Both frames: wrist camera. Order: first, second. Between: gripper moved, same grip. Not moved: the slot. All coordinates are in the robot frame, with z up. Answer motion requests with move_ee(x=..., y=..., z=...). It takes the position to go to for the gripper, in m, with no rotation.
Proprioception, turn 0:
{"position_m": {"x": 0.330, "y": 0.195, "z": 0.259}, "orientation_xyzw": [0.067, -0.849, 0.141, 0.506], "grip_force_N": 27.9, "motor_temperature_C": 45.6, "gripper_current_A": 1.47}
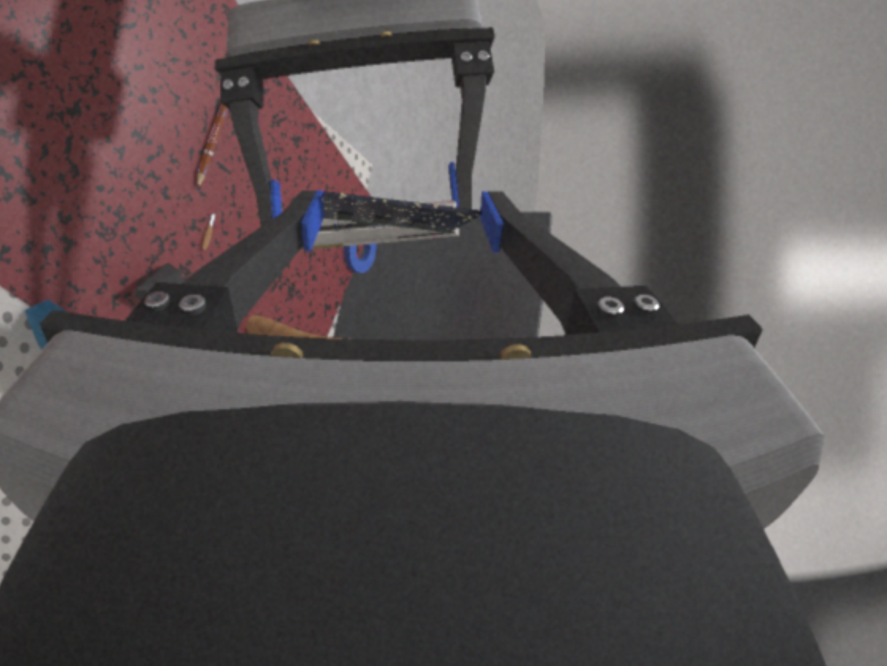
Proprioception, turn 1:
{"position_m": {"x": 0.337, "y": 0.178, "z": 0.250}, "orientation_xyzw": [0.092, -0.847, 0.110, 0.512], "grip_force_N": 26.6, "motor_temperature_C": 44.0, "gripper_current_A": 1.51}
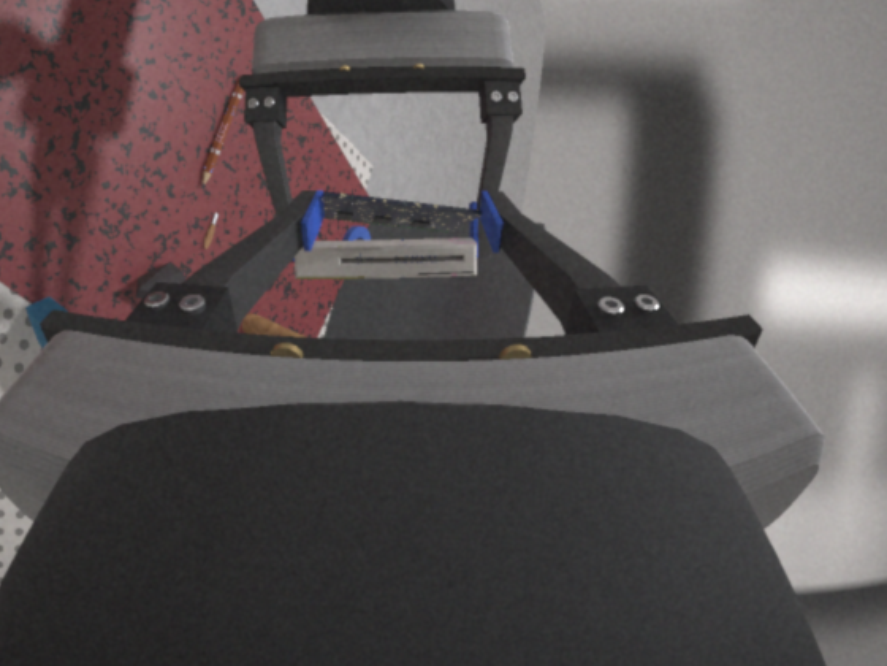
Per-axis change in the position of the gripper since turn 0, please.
{"x": 0.007, "y": -0.017, "z": -0.009}
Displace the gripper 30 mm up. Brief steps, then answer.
Now at {"x": 0.337, "y": 0.178, "z": 0.250}
Move by {"x": 0.000, "y": 0.000, "z": 0.030}
x: 0.337 + 0.000 = 0.337
y: 0.178 + 0.000 = 0.178
z: 0.250 + 0.030 = 0.280
So: move_ee(x=0.337, y=0.178, z=0.280)
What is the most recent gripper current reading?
1.51 A
